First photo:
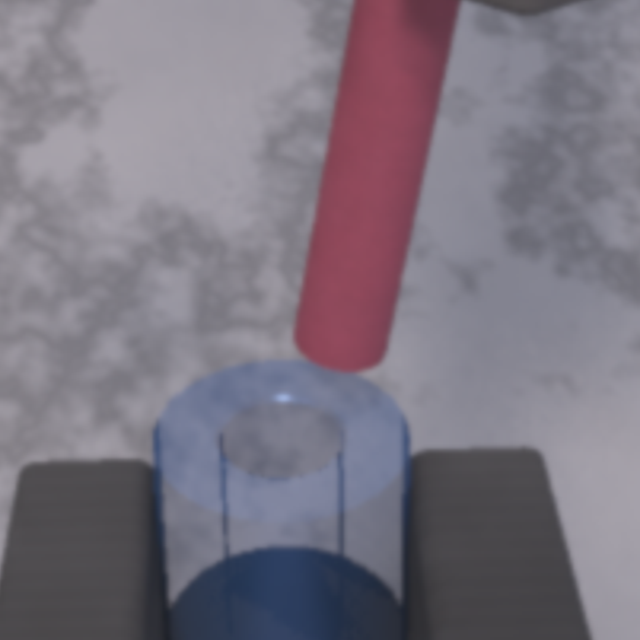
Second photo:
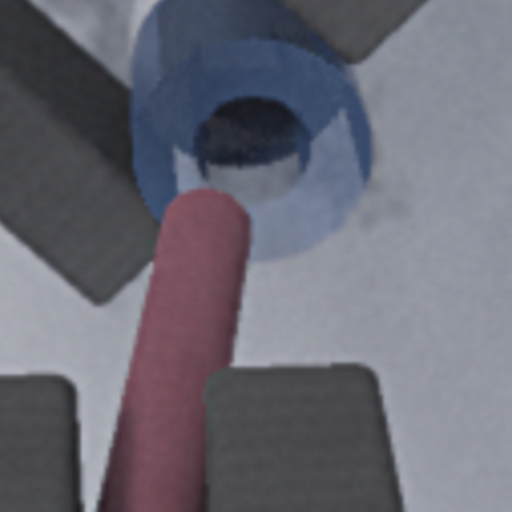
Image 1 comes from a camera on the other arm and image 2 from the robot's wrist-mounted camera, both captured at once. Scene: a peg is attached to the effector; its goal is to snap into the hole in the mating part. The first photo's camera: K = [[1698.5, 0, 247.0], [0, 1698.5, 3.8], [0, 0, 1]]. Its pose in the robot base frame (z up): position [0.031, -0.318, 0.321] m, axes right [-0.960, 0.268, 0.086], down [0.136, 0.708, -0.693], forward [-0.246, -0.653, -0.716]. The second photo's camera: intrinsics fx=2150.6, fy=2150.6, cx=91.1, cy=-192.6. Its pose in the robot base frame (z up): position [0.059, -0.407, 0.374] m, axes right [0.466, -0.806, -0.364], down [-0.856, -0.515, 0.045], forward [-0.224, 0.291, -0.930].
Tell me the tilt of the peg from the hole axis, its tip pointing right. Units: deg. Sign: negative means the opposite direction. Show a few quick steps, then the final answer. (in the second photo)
Tip at (207, 228)
30 mm back along its center line: (163, 457)
If it were straight, that would be at (225, 423)
The difference has a component of 66.6 px left
At about 14.84 px/mm, that's 66.6 / 14.84 = 4.5 mm
Its rear end leans asin(4.5 / 30) = 9° that way, so its tip points right
Answer: +9

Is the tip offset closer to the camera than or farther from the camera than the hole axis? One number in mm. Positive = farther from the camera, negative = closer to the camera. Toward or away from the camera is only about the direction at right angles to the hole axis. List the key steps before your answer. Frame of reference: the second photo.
The second photo: tip at (207, 228), hole at (252, 152)
The first photo: tip at (339, 342), hole at (281, 435)
Let g be the gap along the axis, d the offset away from the second photo's camera, and s the offset to the right in the second photo
s ≈ -4.5 mm
In the second photo it looks 5.4 mm out along the axis: 0.4 g + 0.92 d + 0.03 s = 5.4
In the first photo it looks 6.8 mm out along the axis: 0.79 g + 0.48 d + 0.38 s = 6.8
Solving: g = 9.7 mm, d = 1.8 mm
Answer: +1.8

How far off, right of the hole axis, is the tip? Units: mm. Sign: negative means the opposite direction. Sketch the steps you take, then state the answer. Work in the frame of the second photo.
Tip at (207, 228), hole at (252, 152)
Gap along the axis ≈ 9.6 mm
Pushed straight in, it lands at (203, 178)
Its miss has a component of 52.7 px left
Scale that way ≈ 11.81 px/mm
Offset = 52.7 / 11.81 = 4.5 mm
Answer: -4.5

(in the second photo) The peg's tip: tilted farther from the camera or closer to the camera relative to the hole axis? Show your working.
Tip at (207, 228)
30 mm back along its center line: (163, 457)
If it were straight, that would be at (225, 423)
The difference has a component of 30.6 px farther from the camera
At about 13.33 px/mm, that's 30.6 / 13.33 = 2.3 mm
Its rear end leans asin(2.3 / 30) = 4° that way, so its tip points closer to the camera
Answer: Closer

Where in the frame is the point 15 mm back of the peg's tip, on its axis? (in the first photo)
(373, 174)

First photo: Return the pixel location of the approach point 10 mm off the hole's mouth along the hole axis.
(278, 328)

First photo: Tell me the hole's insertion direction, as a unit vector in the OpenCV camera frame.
[0.03, 0.92, 0.40]

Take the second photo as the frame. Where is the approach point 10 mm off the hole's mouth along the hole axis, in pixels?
(260, 202)

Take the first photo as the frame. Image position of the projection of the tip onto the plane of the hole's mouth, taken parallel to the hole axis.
(340, 444)

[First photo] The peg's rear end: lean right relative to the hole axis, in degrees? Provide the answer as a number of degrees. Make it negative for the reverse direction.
+10
